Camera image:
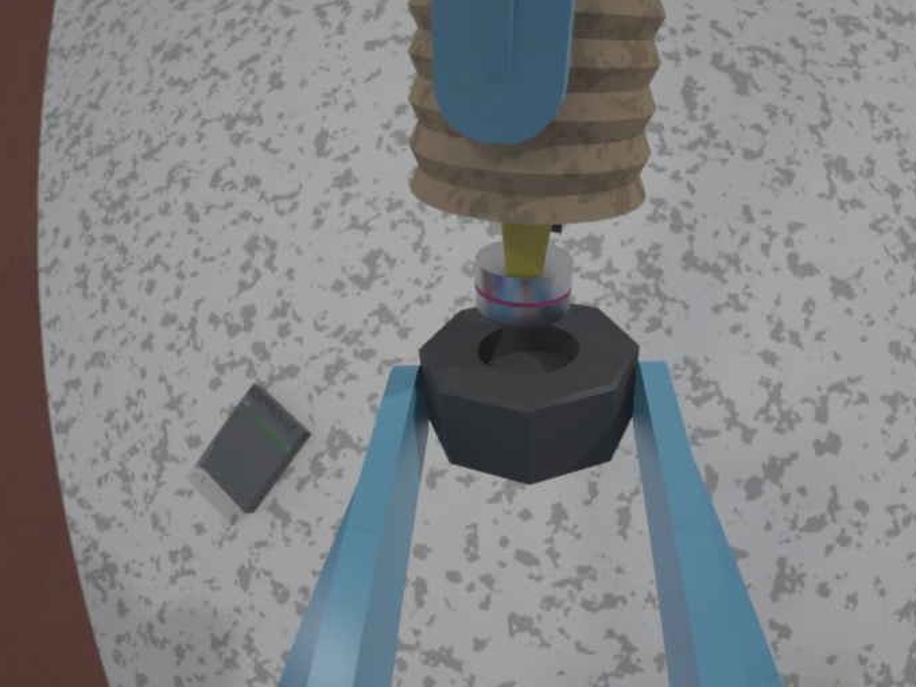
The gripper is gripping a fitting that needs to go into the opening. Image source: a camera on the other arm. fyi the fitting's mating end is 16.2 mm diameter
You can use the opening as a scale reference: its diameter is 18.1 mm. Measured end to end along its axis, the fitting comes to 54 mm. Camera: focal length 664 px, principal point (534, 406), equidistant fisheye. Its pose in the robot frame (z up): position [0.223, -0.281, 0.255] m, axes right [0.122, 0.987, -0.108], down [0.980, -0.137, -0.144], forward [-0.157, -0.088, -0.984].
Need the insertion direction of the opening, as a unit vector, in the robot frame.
[0.71, -0.14, -0.69]
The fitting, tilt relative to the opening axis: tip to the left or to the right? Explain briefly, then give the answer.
Tip at (522, 306)
20 mm back along its center line: (527, 195)
If it were straight, that would be at (518, 194)
The difference has a component of 8.7 px to the right
At about 6.34 px/mm, that's 8.7 / 6.34 = 1.4 mm
Its back end leans asin(1.4 / 20) = 4° that way, so its tip points to the left
=> Left
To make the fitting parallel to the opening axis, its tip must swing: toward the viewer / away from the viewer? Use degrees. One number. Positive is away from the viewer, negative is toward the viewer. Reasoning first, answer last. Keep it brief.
Tip at (522, 306)
20 mm back along its center line: (527, 195)
If it were straight, that would be at (518, 194)
The difference has a component of 0.6 px toward the viewer
At about 1.85 px/mm, that's 0.6 / 1.85 = 0.3 mm
Its back end leans asin(0.3 / 20) = 1° that way, so its tip points away from the viewer
=> -1
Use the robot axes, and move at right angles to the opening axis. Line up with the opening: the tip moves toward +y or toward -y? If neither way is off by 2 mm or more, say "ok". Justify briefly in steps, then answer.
Move to the right ≈ 0.8 mm, along [0.09, 0.99, -0.11]
Move away from the viewer ≈ -0.2 mm, along [-0.70, -0.02, -0.71]
y: 0.8 × 0.99 + -0.2 × -0.02 = 0.8 mm
=> ok
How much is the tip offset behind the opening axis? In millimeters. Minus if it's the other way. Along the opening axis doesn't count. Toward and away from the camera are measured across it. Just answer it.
0.2
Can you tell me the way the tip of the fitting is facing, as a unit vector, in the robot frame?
[0.69, -0.21, -0.69]
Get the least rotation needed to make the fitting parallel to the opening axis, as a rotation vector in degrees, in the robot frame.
[3, -1, 3]
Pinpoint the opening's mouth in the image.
(528, 347)
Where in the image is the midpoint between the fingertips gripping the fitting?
(523, 109)
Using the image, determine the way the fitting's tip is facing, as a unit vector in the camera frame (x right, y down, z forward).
[-0.05, 0.80, 0.59]
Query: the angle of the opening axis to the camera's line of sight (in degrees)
60
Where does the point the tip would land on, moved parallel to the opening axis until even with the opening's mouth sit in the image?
(523, 347)
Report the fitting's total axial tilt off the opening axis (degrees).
4
